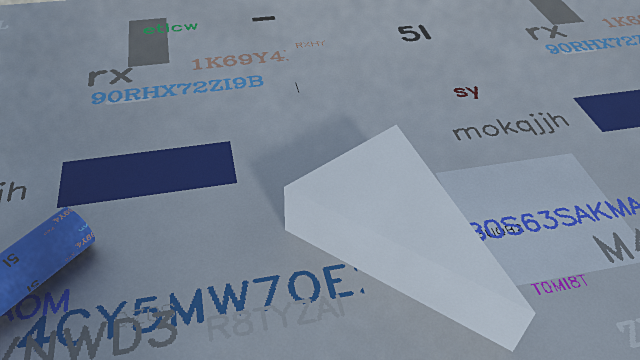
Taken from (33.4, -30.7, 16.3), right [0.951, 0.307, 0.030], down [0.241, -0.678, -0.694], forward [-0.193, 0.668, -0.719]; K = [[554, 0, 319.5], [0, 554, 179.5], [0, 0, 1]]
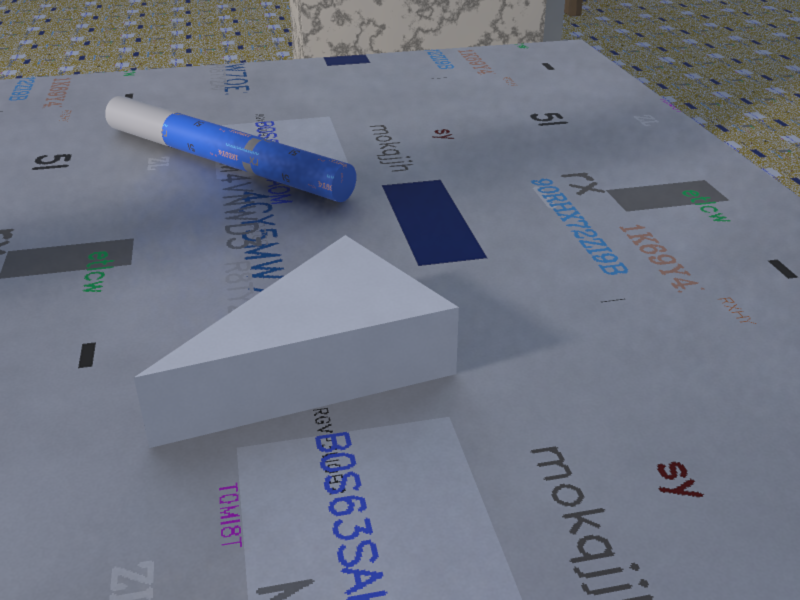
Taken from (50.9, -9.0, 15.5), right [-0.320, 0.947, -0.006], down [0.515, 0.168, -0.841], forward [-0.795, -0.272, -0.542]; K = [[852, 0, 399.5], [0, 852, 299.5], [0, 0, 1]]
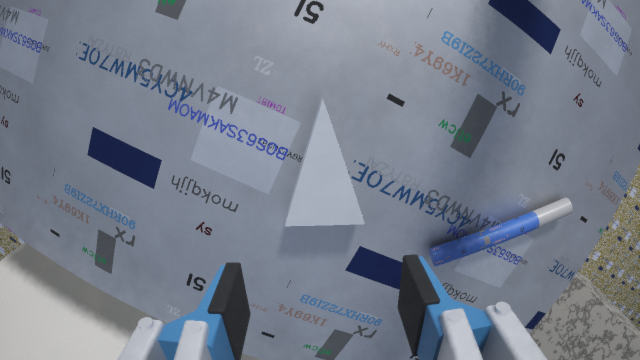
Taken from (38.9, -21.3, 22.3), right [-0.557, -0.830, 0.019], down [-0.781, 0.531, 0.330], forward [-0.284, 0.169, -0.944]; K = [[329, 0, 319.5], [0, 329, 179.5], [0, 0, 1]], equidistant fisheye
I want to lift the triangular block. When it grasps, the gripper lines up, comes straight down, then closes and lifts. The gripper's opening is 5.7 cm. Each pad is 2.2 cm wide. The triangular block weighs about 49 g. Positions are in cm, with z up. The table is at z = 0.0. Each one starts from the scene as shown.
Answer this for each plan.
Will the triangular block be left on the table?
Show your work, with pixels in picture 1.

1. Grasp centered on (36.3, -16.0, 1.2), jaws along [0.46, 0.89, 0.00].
Open fingertips: (464, 258) and (548, 176)
Their height above the table: 1.2 cm
Way in: a finger hits the triangular block at (442, 217).
Answer: Yes.

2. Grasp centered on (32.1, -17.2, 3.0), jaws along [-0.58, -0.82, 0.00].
Open fingertips: (329, 209) and (454, 140)
Their height above the table: 3.0 cm
Way in: clear.
Between the pads: nothing. They close 0.7 cm short of it.
Answer: Yes.

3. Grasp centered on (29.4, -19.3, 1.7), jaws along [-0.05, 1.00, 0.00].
Open fingertips: (272, 293) and (320, 167)
Their height above the table: 1.7 cm
Way in: a finger hits the triangular block at (352, 160).
Answer: Yes.

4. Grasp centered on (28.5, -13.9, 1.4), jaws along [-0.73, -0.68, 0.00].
Open fingertips: (256, 145) and (381, 110)
Their height above the table: 1.4 cm
Way in: clear.
Between the pads: nothing. They close 0.9 cm to the side of it.
Answer: Yes.
